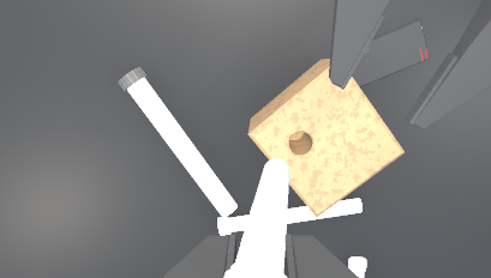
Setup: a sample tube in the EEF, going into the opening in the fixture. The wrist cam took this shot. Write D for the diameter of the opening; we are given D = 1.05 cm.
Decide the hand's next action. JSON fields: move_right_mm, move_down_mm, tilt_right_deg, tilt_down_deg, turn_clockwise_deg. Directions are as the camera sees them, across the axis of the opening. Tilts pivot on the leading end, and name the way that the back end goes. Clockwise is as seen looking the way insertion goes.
{"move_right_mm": 12.5, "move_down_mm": -1.3, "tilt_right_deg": 5, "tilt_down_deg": 0, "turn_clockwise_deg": 0}
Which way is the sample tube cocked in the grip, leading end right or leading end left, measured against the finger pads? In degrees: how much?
5 degrees right
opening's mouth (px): (300, 143)
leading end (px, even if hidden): (276, 170)
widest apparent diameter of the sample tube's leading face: 23 px
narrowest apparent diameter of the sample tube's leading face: 23 px
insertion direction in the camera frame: [0.00, -0.36, 0.93]
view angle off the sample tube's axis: 14 degrees
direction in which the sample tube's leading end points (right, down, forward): [0.08, -0.36, 0.93]
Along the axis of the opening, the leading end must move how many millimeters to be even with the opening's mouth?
Hard to tell from nearly end-on: about 39 to 59 mm. A side view would settle it.
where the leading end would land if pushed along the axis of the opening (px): (273, 146)
